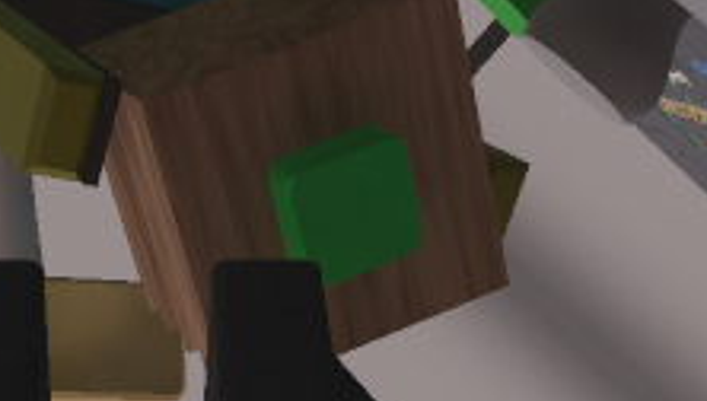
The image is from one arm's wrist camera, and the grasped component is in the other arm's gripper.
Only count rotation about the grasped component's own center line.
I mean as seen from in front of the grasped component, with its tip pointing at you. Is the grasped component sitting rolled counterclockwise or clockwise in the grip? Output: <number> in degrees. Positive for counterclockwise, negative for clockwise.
32

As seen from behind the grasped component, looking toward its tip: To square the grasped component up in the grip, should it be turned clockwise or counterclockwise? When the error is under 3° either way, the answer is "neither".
counterclockwise

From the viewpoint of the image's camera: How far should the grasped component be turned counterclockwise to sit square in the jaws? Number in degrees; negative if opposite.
-32
